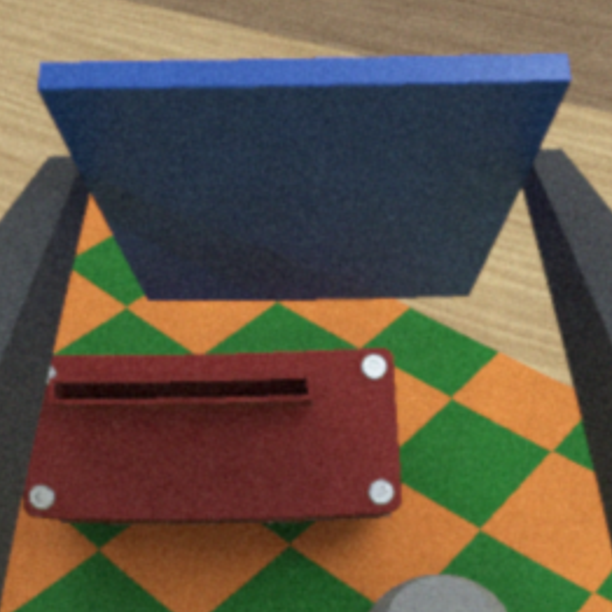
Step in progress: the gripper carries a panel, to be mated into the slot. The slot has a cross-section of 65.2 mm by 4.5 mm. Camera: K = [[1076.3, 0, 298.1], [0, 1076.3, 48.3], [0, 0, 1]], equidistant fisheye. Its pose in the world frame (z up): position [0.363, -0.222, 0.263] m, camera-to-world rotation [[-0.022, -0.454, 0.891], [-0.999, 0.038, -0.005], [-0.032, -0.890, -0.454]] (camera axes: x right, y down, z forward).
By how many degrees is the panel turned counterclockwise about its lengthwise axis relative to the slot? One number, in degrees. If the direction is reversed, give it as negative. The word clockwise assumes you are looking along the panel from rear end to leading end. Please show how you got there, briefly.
Across its leading end, its midline runs from (148, 292) to (468, 287)
Matched to the slot, that would run from (148, 296) to (467, 283)
So it's rolled about 2° clockwise
So: -2
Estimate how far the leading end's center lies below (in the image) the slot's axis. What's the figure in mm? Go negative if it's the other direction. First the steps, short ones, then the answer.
Leading end at (308, 292), slot at (178, 389)
Gap along the axis ≈ 61.4 mm
Pushed straight in, it lands at (309, 346)
Its miss has a component of 44.2 px up in the image
Scale that way ≈ 3.84 px/mm
Offset = 44.2 / 3.84 = 11.5 mm
So: -11.5
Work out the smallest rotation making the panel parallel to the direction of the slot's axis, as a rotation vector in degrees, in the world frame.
[0, -2, 0]
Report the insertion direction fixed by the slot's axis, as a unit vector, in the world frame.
[0.60, 0.00, -0.80]
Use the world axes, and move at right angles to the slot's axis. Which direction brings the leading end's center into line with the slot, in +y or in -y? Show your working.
Move right ≈ -33.0 mm, along [-0.03, -1.00, -0.02]
Move down in the image ≈ 11.5 mm, along [-0.80, 0.04, -0.60]
y: -33.0 × -1.0 + 11.5 × 0.04 = 33.5 mm
So: +y
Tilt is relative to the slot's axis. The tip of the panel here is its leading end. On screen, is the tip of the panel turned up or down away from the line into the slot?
down
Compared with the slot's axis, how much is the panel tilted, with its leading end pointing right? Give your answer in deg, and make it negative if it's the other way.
0
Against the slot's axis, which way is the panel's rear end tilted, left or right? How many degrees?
0 degrees
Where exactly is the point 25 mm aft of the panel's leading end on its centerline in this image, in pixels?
(307, 254)
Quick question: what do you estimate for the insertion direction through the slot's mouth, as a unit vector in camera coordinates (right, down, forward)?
[0.01, 0.44, 0.90]
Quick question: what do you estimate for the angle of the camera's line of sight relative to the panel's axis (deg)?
16
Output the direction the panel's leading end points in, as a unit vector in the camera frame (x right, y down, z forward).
[0.01, 0.48, 0.88]
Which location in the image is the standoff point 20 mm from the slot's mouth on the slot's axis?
(168, 378)
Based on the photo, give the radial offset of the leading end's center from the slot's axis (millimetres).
34.9
